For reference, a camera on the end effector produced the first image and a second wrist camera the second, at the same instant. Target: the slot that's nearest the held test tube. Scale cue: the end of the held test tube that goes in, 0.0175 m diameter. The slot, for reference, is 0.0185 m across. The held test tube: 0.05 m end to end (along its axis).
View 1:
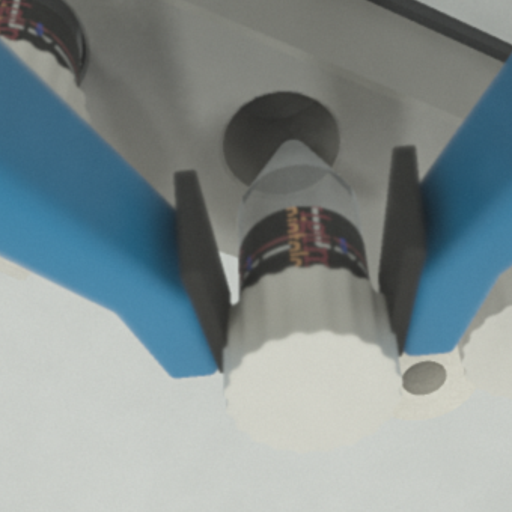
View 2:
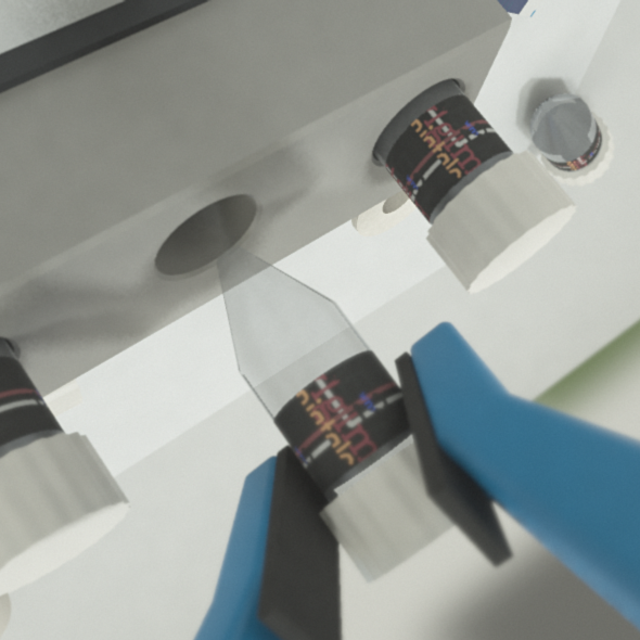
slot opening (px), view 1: (281,147)
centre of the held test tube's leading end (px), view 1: (292,152)
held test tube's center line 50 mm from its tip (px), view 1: (312,393)
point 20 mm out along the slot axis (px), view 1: (287,229)
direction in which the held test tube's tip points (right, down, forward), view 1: [-0.01, -0.79, 0.61]
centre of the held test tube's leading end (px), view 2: (228,255)
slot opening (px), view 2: (209,239)
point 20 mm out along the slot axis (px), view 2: (282,340)
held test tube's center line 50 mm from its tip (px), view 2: (429,533)
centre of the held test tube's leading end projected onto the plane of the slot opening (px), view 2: (209,229)
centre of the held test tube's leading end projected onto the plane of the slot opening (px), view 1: (290,132)
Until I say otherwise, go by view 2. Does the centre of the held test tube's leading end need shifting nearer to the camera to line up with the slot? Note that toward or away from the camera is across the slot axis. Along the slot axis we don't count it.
no
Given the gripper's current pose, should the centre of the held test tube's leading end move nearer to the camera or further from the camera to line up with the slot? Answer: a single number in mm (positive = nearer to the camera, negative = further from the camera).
-3
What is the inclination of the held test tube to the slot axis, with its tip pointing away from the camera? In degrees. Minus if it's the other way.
+0.3
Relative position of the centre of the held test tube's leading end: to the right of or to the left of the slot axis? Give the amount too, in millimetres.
right, 1 mm
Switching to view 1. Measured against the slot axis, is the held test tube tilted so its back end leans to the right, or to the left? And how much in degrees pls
left, 0.1°
